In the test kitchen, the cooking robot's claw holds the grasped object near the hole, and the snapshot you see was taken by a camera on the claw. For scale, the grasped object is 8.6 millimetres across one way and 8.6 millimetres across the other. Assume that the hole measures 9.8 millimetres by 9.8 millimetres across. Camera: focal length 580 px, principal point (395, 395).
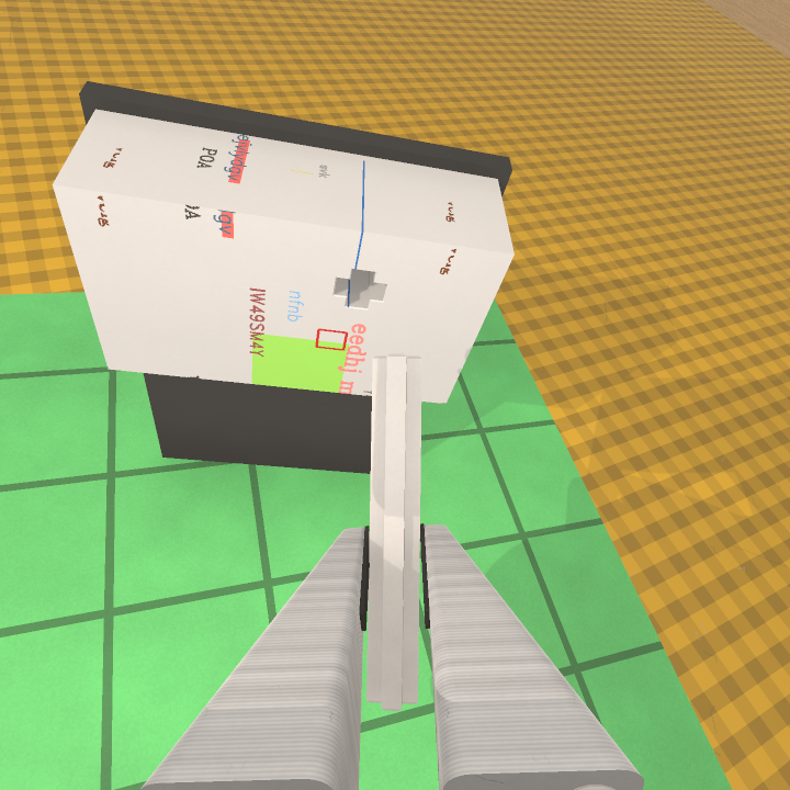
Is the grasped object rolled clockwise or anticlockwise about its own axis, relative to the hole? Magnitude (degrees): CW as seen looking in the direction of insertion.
Anticlockwise, 14.1 degrees

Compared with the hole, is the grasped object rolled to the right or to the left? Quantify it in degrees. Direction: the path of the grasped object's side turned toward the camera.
Left, 14.1 degrees

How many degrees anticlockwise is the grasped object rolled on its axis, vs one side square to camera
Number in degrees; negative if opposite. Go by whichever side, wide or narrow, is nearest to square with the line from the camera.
2.5

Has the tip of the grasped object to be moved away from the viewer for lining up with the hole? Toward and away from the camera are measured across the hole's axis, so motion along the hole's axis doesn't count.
Yes

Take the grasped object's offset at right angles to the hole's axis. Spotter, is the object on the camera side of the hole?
Yes

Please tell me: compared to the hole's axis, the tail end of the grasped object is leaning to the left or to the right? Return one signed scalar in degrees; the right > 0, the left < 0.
-1.3

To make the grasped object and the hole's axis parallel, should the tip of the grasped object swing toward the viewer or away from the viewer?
Away

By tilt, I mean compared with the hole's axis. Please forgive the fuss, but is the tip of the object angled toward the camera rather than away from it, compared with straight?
Yes

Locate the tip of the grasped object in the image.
(397, 356)

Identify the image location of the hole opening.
(360, 290)

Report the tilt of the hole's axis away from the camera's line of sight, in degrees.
42.9 degrees

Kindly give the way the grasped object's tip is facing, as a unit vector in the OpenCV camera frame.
[0.02, -1.00, 0.07]

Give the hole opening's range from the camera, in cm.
11.5 cm

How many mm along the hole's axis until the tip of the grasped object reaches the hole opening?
17.8 mm

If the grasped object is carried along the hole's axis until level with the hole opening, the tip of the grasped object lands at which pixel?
(395, 287)
